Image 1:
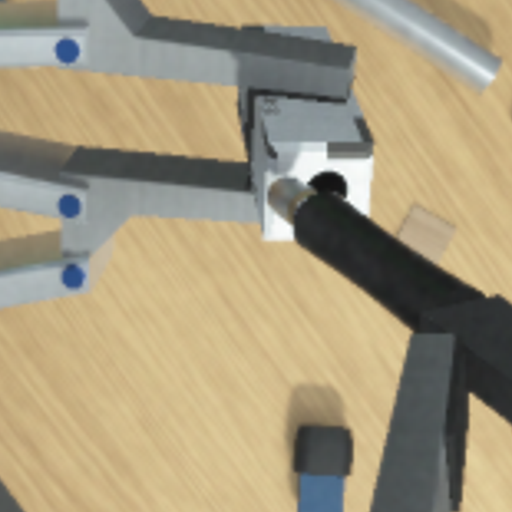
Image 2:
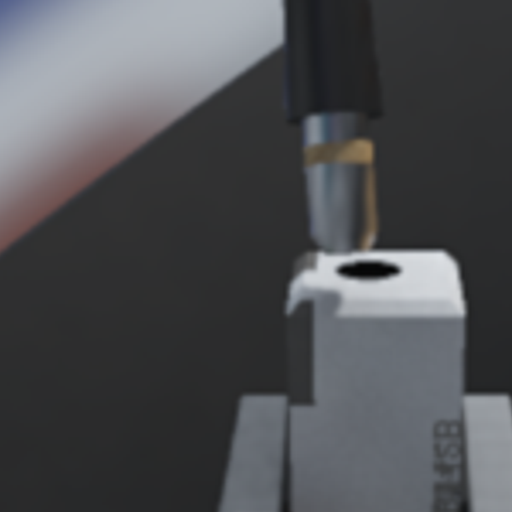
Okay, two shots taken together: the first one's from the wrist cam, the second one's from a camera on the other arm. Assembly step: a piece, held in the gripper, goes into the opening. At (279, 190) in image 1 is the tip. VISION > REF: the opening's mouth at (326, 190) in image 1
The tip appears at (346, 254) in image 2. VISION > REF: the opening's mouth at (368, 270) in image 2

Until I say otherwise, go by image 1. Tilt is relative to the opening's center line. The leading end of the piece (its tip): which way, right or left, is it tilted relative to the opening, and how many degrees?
Left, 21°
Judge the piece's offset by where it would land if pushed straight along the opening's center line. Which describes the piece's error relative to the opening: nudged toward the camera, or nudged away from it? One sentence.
It's nudged toward the camera.
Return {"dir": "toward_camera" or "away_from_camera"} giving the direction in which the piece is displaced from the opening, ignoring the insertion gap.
{"dir": "toward_camera"}
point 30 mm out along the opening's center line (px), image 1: (356, 282)
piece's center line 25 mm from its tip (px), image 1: (359, 249)
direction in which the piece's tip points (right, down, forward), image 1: [-0.62, -0.41, 0.67]
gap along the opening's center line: 4.5 mm
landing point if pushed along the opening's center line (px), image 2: (346, 297)
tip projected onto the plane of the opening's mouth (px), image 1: (276, 178)
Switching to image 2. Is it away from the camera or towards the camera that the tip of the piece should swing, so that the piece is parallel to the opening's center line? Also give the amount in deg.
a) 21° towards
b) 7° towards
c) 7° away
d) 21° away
d
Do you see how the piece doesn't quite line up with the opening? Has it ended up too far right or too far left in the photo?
It's ended up too far left.
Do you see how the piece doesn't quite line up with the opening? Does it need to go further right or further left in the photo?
It needs to go further right.
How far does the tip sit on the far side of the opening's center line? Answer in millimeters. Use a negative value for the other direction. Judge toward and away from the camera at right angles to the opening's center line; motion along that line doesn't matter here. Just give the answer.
-8.3
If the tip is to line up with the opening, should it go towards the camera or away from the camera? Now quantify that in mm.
8.3 mm away
